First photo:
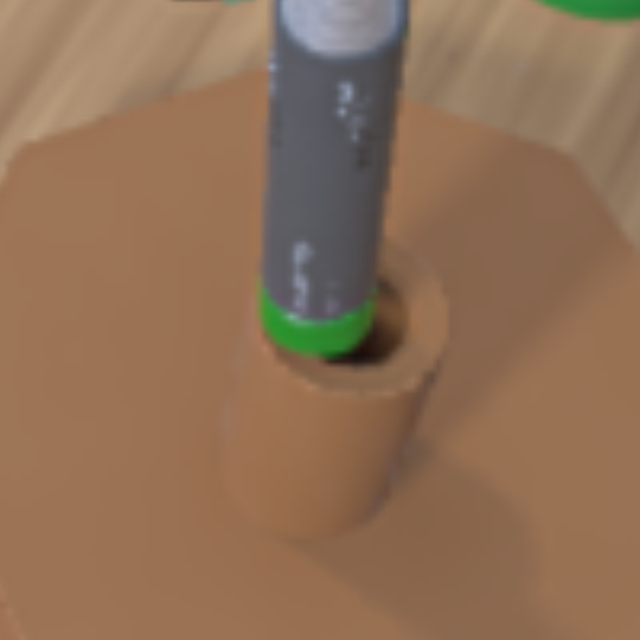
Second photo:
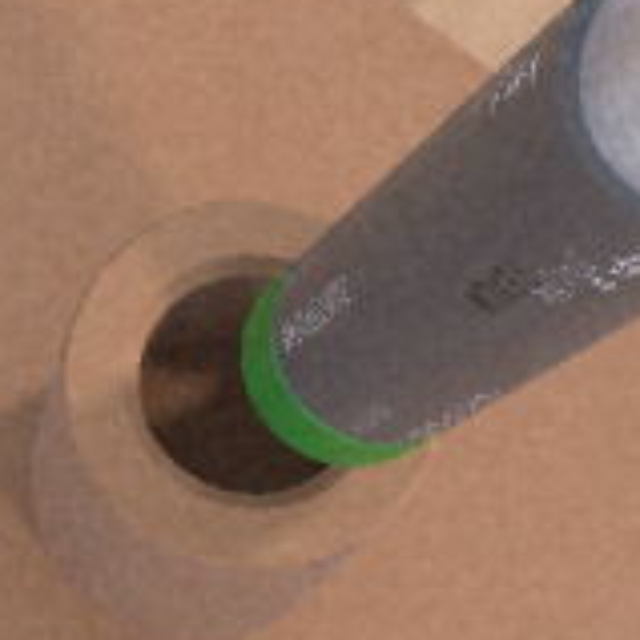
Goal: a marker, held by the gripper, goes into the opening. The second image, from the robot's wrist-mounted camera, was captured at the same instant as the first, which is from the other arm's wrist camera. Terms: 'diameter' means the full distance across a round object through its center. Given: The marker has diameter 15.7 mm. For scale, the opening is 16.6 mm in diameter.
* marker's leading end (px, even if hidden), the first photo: (315, 310)
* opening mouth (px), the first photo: (351, 310)
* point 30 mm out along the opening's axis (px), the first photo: (390, 185)
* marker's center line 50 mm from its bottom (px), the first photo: (334, 91)
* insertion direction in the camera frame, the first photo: [-0.04, 0.54, 0.84]
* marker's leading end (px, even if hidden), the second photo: (345, 362)
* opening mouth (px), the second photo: (252, 380)
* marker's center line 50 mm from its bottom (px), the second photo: (596, 175)
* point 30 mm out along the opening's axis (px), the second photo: (315, 275)
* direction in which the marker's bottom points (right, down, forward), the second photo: [-0.06, 0.21, 0.98]
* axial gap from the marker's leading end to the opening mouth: 3.5 mm
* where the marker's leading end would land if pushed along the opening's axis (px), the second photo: (337, 373)
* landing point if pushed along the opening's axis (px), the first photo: (311, 324)
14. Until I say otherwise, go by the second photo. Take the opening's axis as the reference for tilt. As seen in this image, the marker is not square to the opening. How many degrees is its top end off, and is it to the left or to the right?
6 degrees, to the right
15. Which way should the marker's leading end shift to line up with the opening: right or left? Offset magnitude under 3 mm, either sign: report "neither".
left
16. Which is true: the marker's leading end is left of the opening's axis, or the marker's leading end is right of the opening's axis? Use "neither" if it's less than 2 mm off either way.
right
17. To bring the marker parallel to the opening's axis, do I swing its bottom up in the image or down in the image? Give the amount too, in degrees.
down, 1°
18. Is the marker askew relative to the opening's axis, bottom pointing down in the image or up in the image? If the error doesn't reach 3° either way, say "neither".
neither
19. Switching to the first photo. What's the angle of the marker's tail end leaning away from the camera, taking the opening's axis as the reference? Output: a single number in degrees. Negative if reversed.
-3
